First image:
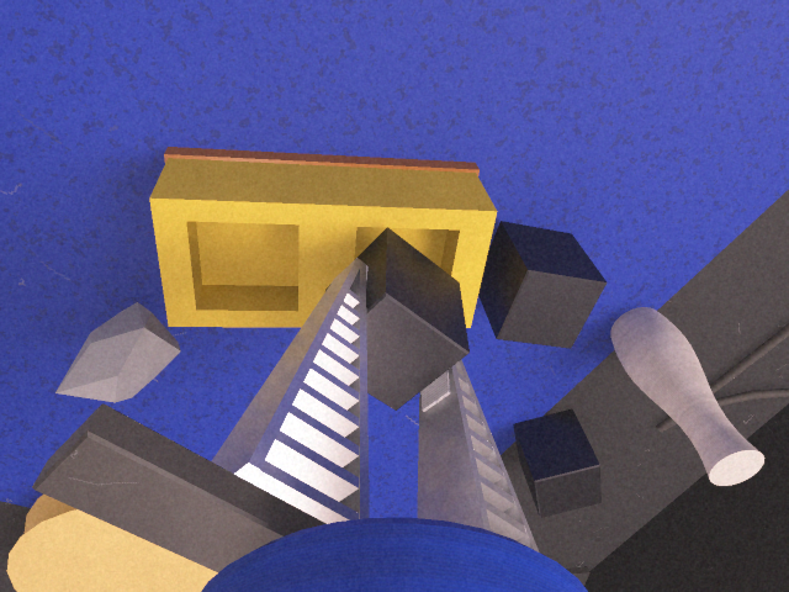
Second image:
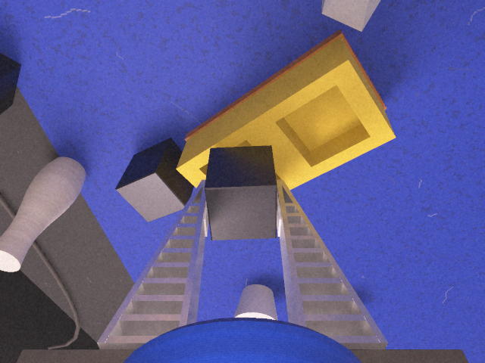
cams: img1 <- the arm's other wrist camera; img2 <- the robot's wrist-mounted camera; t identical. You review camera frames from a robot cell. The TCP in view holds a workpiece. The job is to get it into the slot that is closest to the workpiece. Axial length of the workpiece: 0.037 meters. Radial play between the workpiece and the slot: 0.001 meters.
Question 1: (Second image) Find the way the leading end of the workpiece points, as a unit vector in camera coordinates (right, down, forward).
[0.00, -0.57, 0.82]

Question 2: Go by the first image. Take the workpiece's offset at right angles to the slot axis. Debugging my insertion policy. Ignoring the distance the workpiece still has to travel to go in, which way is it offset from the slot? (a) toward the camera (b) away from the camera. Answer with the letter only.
b

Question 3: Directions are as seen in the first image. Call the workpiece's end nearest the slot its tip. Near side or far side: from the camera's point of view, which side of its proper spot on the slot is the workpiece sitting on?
Far side

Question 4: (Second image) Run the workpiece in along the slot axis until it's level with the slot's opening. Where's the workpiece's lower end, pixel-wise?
[242, 168]

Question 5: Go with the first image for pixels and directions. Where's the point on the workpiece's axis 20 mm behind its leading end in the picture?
[391, 321]

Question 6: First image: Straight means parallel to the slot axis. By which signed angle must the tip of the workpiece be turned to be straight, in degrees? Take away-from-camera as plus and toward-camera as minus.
-2°

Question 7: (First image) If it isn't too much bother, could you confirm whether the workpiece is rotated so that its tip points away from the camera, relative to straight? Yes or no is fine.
Yes

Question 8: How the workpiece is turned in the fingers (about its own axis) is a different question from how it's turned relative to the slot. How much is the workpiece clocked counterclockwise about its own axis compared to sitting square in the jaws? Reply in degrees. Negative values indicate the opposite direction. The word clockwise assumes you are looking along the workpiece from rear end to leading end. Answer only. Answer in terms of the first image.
3

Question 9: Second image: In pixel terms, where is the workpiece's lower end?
[242, 171]

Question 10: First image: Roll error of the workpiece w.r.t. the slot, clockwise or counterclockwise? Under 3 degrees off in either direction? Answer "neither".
clockwise

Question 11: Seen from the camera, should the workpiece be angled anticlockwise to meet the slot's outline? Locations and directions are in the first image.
Yes

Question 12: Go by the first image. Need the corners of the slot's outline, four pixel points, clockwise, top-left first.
[356, 226], [460, 230], [444, 312], [350, 311]

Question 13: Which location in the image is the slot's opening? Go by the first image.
[403, 272]

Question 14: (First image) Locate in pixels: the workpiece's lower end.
[392, 284]

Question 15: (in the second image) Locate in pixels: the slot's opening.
[241, 175]

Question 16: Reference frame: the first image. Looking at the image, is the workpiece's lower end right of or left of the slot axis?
left

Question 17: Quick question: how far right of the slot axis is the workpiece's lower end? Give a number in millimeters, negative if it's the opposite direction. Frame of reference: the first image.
-5

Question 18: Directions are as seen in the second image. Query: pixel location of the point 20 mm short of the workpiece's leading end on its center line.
[242, 193]

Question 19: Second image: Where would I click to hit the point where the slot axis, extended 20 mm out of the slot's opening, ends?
[237, 199]

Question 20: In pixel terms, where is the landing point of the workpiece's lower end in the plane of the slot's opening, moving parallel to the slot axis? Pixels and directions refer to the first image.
[391, 279]

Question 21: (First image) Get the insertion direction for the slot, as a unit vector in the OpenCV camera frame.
[-0.12, -0.58, 0.80]

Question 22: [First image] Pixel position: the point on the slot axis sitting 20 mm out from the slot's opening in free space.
[411, 307]

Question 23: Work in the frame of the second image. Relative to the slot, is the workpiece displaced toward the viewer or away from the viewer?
Toward the viewer

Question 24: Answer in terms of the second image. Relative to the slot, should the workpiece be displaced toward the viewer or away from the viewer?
Away from the viewer
